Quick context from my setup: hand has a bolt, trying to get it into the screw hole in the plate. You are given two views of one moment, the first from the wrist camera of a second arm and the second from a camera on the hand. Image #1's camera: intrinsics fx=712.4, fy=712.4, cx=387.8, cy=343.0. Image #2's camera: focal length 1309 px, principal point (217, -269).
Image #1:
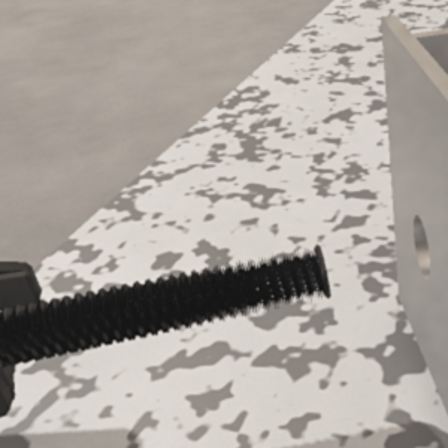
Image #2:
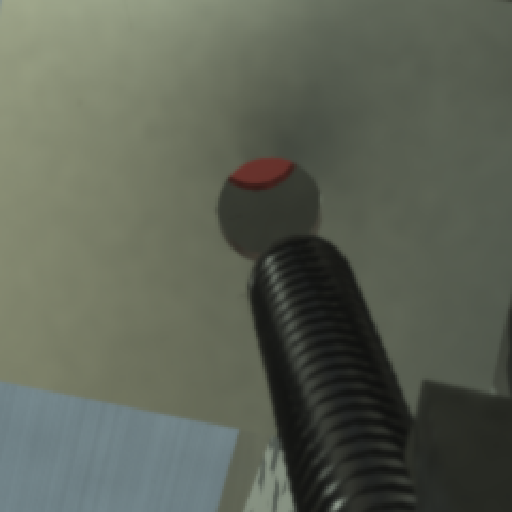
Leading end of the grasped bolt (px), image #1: (325, 271)
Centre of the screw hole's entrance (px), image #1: (421, 247)
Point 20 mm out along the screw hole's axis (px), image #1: (328, 263)
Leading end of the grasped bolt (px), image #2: (300, 283)
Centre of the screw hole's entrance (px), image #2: (269, 210)
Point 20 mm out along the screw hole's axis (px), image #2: (283, 275)
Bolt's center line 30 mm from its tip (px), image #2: (345, 428)
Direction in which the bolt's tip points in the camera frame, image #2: [-0.07, 0.00, 1.00]
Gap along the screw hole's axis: 20.8 mm
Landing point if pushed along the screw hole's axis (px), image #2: (284, 215)
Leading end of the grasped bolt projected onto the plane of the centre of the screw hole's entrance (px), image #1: (421, 254)

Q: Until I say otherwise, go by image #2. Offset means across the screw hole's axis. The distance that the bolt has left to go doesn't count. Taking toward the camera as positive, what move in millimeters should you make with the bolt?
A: 1.0 mm

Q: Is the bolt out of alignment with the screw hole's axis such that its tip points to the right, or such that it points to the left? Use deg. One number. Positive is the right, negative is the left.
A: -1.8

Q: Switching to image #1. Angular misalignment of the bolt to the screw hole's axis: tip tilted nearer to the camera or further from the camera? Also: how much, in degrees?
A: Nearer, 1.1 degrees
